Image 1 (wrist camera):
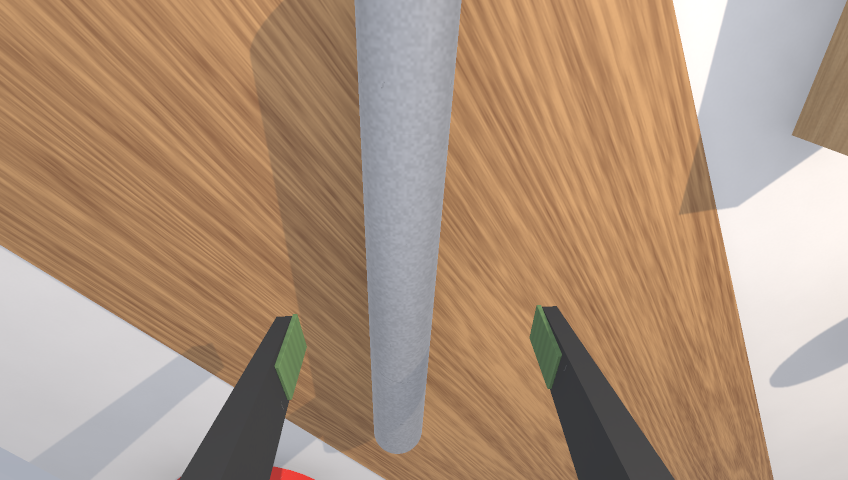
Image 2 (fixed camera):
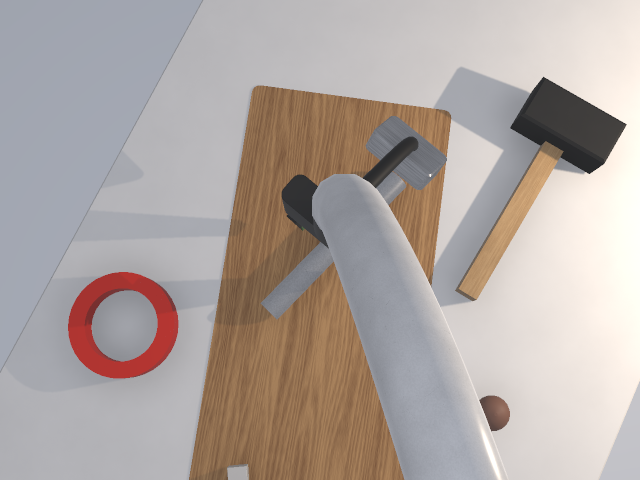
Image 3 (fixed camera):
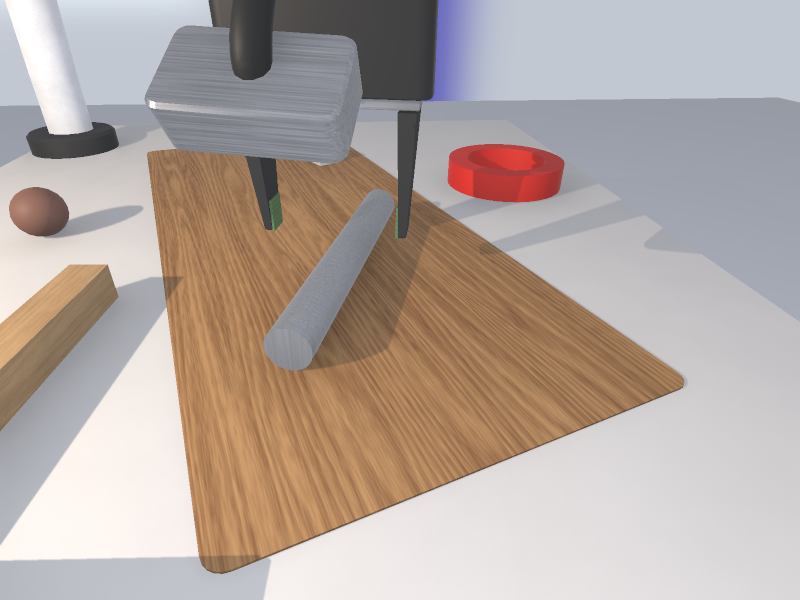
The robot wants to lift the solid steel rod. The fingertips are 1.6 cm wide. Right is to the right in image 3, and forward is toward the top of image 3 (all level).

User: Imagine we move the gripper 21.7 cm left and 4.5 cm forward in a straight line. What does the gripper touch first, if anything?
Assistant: The ball
